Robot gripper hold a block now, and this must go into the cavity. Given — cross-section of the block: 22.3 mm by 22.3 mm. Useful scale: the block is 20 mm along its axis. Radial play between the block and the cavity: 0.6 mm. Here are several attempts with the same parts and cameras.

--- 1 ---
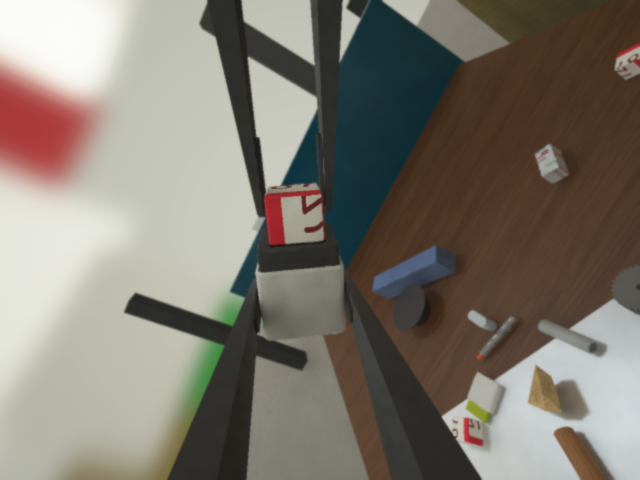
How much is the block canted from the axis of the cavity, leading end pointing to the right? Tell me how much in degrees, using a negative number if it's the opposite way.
0

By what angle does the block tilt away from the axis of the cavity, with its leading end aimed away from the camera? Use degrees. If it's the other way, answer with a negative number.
0

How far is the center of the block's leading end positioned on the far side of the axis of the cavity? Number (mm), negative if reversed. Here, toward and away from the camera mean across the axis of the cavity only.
0.0

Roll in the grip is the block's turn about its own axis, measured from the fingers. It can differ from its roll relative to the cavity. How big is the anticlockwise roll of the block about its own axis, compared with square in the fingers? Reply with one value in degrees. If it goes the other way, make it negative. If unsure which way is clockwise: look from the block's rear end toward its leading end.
0

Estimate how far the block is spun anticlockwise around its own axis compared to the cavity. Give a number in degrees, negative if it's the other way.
0

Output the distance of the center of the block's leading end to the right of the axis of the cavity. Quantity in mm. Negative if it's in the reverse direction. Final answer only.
0.0
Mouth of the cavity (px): (296, 235)
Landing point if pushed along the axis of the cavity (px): (296, 235)
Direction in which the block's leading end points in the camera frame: [0.06, 0.94, 0.34]

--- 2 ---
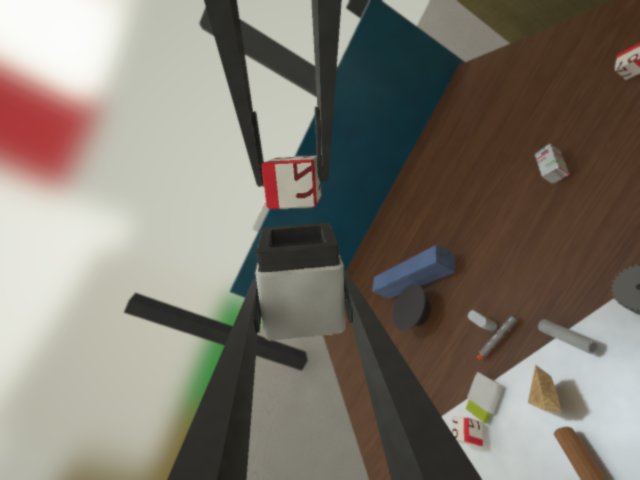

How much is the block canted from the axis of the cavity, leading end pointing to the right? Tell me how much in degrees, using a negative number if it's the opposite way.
0

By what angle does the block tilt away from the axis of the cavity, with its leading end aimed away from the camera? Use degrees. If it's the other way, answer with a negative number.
0

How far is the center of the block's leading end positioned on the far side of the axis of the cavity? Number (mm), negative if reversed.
17.7

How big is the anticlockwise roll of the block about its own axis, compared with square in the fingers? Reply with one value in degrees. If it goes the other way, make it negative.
-13

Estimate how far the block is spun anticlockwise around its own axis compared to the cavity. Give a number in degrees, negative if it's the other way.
-13

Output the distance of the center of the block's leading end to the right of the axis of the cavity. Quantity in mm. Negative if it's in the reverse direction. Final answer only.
0.5
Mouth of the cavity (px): (296, 235)
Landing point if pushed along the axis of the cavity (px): (297, 223)
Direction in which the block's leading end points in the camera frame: [0.06, 0.94, 0.34]

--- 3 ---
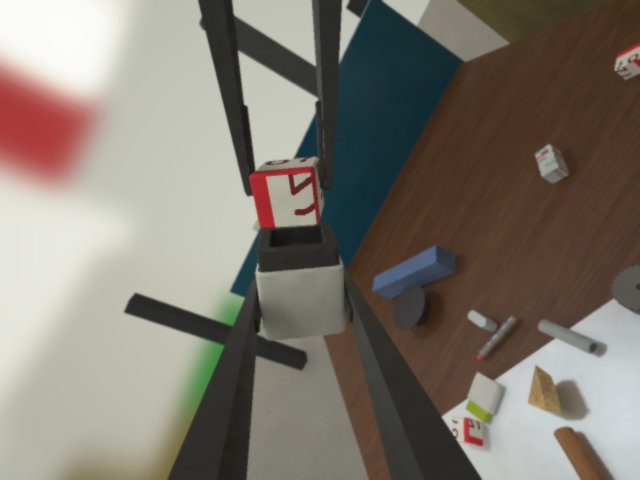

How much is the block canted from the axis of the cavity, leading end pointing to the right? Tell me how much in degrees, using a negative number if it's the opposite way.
4

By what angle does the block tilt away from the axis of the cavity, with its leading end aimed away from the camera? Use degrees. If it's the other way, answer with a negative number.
6

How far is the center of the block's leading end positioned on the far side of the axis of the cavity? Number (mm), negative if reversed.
-8.6

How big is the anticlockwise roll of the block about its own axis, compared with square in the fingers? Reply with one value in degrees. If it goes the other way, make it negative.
-12

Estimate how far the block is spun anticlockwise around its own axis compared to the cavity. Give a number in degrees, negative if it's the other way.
-12

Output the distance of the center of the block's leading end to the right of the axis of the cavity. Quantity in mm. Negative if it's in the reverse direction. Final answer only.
-0.5
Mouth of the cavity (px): (296, 235)
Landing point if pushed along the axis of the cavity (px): (296, 242)
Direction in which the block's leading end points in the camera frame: [0.11, 0.89, 0.44]

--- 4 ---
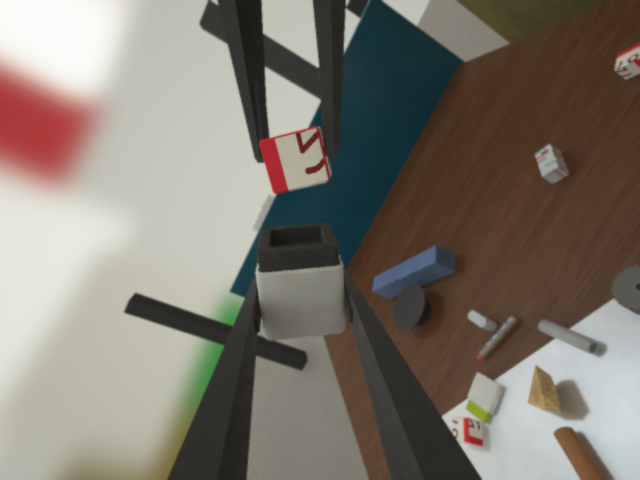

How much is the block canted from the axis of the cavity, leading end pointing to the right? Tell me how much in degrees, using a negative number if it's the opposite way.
10

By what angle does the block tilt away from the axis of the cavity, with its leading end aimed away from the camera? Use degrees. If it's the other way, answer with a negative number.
-3

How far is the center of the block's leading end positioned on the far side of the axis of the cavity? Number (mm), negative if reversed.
-1.3

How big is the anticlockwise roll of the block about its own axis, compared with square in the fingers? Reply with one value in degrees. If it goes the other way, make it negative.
13

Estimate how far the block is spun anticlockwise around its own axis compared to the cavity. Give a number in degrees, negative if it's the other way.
-9

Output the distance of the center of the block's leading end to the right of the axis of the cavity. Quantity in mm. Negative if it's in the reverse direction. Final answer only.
5.0
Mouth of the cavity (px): (296, 235)
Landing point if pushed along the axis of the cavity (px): (308, 235)
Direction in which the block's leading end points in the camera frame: [0.23, 0.93, 0.29]

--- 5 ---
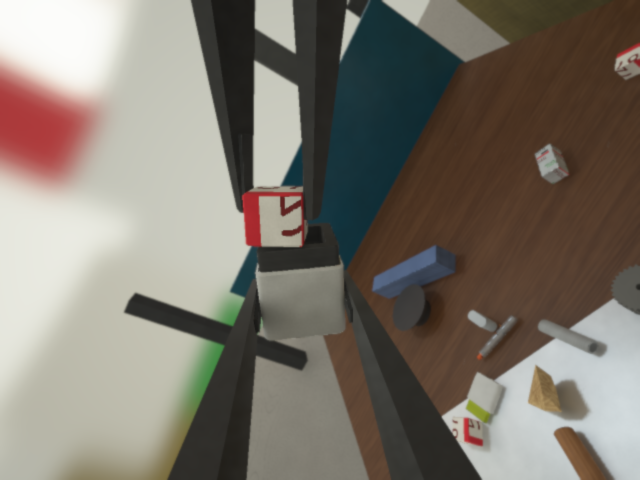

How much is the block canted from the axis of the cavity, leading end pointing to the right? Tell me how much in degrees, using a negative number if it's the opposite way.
-4

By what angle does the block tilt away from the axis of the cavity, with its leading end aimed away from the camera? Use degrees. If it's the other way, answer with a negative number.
-2

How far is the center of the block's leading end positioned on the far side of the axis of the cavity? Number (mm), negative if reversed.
-5.4

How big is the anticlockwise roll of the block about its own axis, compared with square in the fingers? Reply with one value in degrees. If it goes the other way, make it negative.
21

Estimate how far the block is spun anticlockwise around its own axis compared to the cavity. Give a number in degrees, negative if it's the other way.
-8

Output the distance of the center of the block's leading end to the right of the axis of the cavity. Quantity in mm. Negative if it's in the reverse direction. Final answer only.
-7.7
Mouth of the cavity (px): (296, 235)
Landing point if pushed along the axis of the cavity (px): (279, 241)
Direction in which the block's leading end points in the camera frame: [0.00, 0.96, 0.29]

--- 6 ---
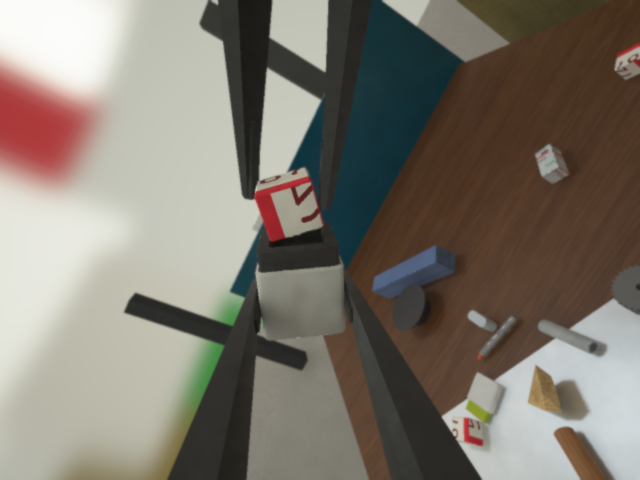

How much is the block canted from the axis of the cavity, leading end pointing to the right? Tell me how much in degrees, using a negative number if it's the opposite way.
12

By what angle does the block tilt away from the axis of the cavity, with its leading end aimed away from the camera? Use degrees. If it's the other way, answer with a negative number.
6

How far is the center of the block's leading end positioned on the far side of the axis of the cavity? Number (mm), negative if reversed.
-0.2

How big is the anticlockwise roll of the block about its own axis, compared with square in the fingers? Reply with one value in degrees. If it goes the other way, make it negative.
27

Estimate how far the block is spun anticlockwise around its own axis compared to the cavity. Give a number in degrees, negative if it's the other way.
1

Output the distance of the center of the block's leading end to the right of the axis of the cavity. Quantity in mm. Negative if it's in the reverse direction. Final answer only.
0.0
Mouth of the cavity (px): (296, 235)
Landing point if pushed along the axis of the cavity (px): (296, 235)
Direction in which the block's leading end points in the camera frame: [0.25, 0.86, 0.44]

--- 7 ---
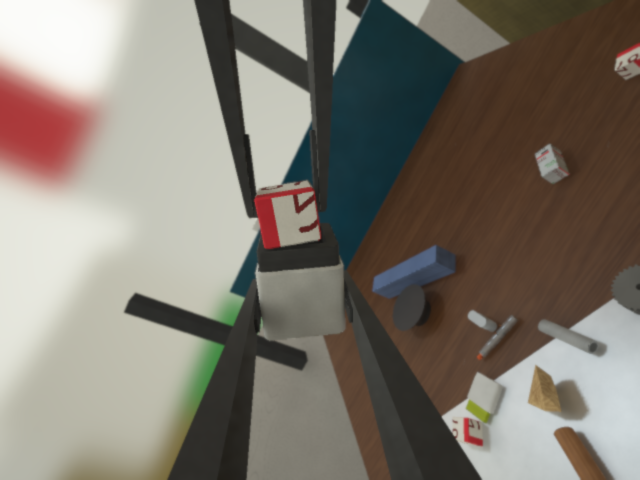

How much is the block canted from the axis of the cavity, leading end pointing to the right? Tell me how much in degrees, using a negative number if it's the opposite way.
4

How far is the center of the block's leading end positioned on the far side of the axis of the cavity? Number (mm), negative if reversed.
-5.0

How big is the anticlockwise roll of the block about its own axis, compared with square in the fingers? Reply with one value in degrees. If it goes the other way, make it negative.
0

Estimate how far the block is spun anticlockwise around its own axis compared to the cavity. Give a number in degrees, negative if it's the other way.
2

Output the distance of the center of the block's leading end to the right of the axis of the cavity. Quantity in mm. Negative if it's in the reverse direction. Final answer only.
-2.0
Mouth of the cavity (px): (296, 235)
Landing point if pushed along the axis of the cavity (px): (292, 240)
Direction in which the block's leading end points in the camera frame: [0.14, 0.93, 0.34]
